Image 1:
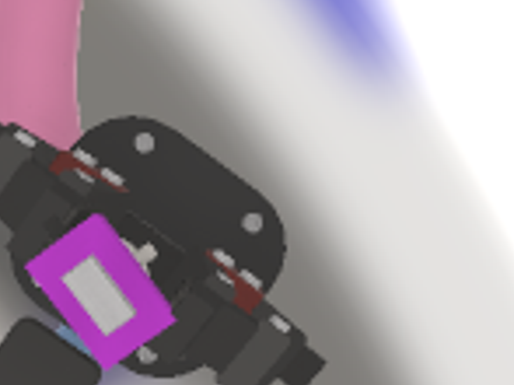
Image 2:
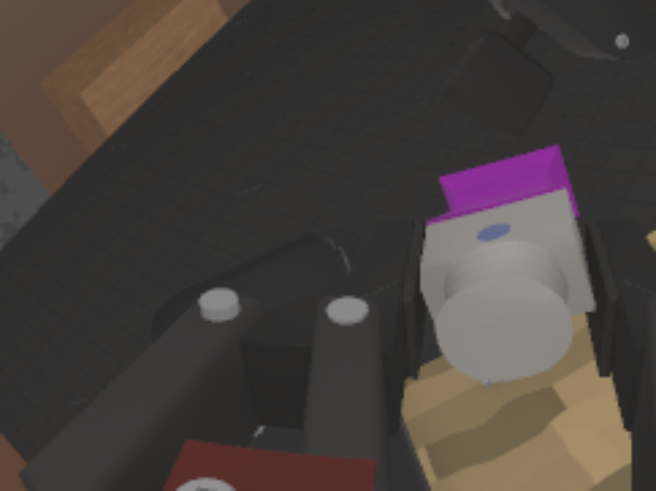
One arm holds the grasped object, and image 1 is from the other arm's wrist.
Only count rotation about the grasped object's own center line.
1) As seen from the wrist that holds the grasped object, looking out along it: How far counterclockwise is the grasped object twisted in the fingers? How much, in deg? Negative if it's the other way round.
17
